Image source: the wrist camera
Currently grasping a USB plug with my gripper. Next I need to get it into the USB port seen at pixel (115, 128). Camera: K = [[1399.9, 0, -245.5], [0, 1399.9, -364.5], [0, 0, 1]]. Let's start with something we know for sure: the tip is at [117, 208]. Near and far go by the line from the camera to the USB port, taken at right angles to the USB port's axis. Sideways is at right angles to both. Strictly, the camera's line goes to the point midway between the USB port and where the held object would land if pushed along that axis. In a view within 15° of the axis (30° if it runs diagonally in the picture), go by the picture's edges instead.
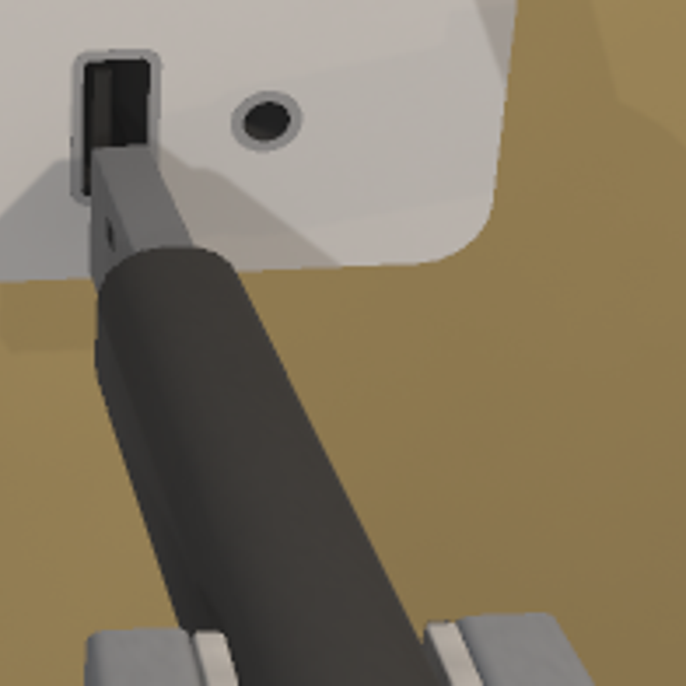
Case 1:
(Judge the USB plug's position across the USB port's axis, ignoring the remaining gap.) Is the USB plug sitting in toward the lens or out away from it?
out
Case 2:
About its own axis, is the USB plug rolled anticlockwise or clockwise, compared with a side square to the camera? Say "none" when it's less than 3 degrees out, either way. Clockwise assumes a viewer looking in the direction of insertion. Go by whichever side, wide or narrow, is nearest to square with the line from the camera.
clockwise
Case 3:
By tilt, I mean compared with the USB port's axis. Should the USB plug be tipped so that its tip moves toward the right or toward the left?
Its tip should move toward the right.
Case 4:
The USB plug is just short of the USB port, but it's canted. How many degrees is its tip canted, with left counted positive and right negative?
+2°
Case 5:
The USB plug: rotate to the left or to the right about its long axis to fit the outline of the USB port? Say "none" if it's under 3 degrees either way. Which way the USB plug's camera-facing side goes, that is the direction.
none
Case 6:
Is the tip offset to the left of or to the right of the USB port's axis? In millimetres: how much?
left, 2.0 mm
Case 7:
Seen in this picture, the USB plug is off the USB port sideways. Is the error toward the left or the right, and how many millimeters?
Toward the left, 2.0 mm
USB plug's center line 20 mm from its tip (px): [202, 416]
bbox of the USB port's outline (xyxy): [81, 57, 150, 196]
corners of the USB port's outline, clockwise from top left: [83, 60], [150, 57], [146, 193], [81, 196]
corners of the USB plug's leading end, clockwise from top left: [90, 146], [147, 142], [143, 267], [88, 271]
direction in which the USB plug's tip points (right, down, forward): [-0.03, -0.30, 0.95]
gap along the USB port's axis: 2.0 mm
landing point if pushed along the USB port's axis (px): [111, 191]
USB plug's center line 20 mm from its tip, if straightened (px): [192, 416]
